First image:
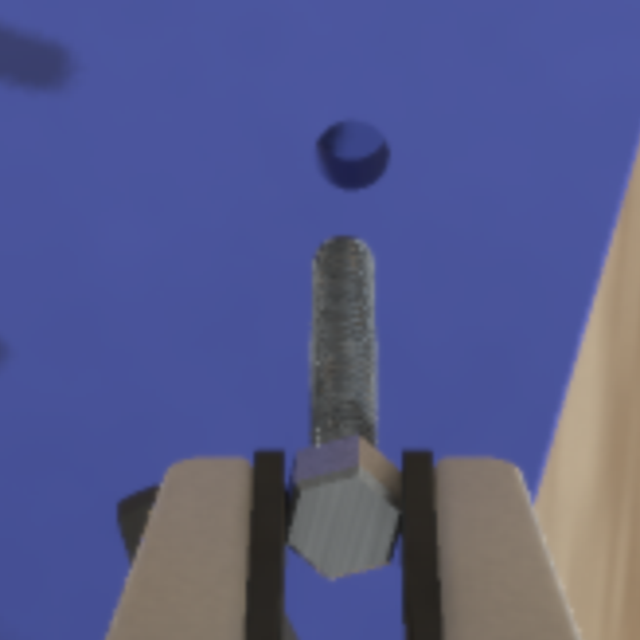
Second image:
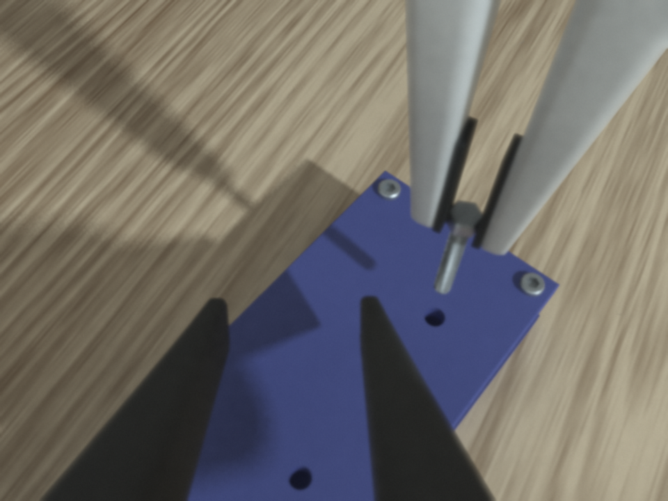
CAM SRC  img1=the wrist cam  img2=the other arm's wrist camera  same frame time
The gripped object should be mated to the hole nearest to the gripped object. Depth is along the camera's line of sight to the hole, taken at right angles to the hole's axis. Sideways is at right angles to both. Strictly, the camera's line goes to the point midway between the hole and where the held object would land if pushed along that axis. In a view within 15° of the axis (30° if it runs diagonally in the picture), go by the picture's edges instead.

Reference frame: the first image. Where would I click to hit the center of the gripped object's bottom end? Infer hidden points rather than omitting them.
(343, 261)
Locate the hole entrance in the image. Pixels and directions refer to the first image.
(351, 155)
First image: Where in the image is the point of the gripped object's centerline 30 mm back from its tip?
(343, 523)
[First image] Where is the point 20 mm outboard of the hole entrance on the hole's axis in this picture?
(352, 294)
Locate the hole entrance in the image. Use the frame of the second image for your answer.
(434, 317)
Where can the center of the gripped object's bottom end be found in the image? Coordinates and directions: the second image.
(442, 286)
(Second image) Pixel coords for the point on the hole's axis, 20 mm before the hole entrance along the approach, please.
(447, 279)
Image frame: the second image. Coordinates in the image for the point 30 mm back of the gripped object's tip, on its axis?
(465, 214)
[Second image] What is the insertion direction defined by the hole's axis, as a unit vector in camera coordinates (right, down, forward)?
[-0.02, 0.51, 0.86]
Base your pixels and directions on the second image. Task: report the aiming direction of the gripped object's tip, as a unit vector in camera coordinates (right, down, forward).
[-0.02, 0.51, 0.86]
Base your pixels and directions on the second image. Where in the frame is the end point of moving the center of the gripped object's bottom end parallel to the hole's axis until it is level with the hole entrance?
(432, 315)
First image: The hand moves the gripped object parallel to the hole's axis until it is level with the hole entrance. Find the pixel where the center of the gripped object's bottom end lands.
(343, 154)
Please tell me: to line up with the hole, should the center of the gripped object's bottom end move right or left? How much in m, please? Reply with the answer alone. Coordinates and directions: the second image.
right, 0.0006 m
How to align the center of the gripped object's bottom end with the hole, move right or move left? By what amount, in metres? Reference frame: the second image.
right, 0.0006 m
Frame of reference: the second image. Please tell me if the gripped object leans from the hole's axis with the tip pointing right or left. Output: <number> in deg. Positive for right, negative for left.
0
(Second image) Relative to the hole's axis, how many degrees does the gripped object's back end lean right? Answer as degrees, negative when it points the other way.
0
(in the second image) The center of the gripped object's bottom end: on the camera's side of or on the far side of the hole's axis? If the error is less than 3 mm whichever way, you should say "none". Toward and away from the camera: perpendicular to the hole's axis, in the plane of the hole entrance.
none
